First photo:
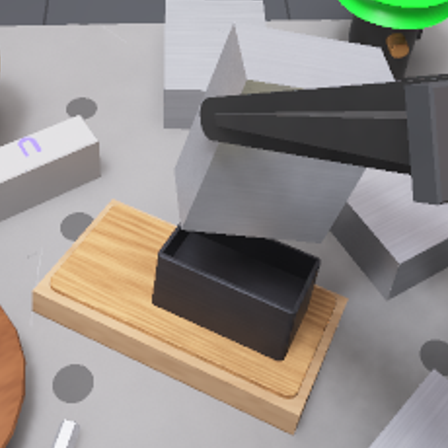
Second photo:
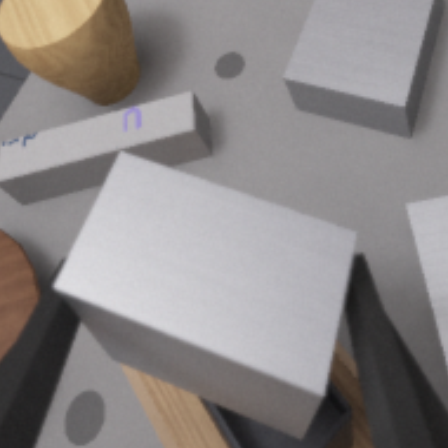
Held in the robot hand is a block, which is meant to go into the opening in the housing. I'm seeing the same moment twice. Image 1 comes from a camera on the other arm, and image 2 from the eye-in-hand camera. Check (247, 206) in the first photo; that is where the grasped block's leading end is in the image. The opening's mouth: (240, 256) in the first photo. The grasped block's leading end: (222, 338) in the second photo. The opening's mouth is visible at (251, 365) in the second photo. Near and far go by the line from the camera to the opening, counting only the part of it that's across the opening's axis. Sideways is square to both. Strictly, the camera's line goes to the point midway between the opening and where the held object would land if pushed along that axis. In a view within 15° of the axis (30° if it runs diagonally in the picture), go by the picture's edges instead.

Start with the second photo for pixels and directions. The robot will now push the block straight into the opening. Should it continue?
No. Swing the block's back end 3° left and 11° away from the camera, pivoting on its leading end. Turn it 33° clockwise, as seen from its back end. Move the block 4.4 mm right and 1.2 mm away from the camera. Then guide it straight in.

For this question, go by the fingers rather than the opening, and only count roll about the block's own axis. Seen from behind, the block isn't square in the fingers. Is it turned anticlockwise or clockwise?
clockwise

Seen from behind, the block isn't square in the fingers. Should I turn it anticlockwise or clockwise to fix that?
anticlockwise

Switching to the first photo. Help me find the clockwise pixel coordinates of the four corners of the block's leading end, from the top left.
(174, 169), (305, 185), (321, 243), (181, 229)

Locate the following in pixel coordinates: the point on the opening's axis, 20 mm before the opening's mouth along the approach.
(250, 209)

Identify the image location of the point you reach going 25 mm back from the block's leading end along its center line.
(276, 148)

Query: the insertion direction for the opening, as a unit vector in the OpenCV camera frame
[-0.14, 0.84, 0.53]

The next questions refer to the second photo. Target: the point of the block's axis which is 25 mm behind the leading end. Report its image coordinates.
(217, 309)

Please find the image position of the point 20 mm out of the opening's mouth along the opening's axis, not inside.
(241, 332)

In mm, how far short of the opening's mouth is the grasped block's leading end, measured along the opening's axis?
24.7 mm

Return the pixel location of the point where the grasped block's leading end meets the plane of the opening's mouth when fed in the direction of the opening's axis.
(236, 379)

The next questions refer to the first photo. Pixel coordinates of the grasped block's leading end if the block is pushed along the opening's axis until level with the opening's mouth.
(234, 265)

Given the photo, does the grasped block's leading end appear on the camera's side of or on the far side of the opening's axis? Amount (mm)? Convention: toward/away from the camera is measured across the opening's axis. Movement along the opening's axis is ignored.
4.4 mm to the camera's side
